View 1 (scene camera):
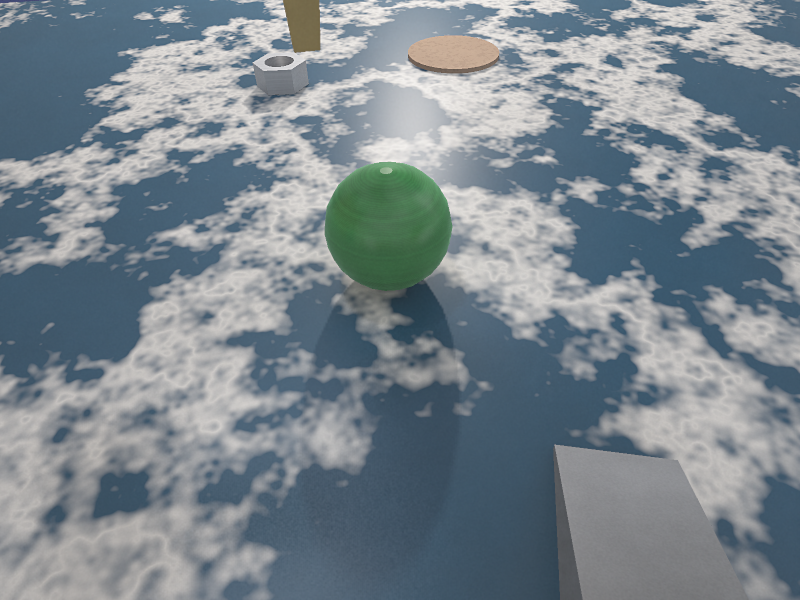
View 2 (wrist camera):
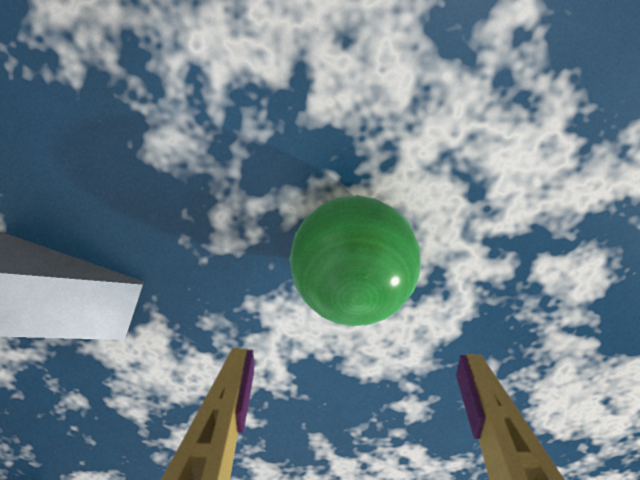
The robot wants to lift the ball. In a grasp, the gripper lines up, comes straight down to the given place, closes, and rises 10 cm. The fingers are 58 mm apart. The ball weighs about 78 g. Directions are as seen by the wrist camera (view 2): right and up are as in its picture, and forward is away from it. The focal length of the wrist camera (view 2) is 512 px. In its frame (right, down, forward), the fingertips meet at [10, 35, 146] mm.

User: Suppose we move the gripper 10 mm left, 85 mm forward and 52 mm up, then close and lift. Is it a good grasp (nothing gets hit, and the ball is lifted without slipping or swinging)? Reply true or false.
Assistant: false

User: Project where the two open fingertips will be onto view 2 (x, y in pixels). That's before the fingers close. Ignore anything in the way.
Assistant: [257, 200] and [385, 204]

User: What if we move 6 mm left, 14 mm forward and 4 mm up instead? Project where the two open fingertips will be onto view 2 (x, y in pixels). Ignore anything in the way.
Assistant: [240, 336] and [426, 341]

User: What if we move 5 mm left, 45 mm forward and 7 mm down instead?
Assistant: [256, 349] and [411, 353]

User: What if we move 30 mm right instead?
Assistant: [360, 359] and [564, 364]

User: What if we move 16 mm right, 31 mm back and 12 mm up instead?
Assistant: [305, 336] and [562, 342]
